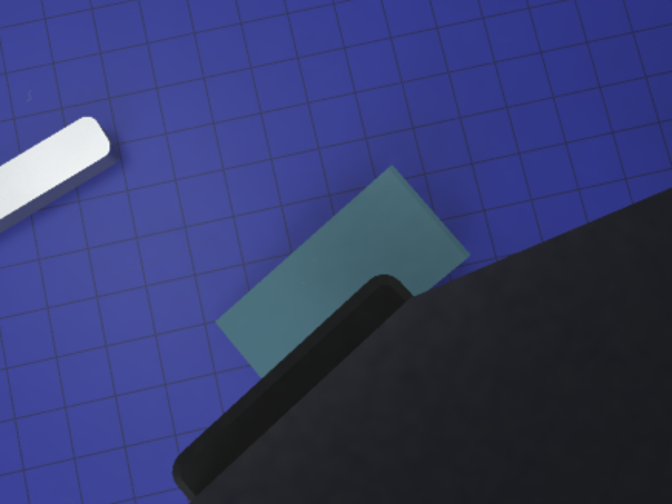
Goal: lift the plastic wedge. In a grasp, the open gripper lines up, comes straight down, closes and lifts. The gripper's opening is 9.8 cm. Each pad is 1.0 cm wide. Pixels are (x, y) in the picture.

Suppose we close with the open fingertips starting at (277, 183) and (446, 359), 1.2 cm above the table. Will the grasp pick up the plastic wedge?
Yes
